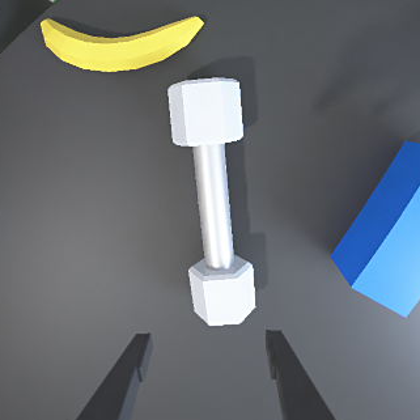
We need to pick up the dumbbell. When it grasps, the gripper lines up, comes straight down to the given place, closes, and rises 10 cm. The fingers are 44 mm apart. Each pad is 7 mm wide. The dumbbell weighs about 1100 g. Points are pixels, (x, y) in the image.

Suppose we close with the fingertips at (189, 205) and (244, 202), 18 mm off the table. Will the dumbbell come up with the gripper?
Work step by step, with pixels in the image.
Way in: clear.
The fingers overlap it by 18 mm from their tips.
Width at the pads: 23 mm
Once gripped, the pads press on it head-on.
Weight: about 1100 g
Center of mass: (214, 206), 0 mm horizontally from the middle of where it's gripped
The pads can hold that.
Answer: Yes.
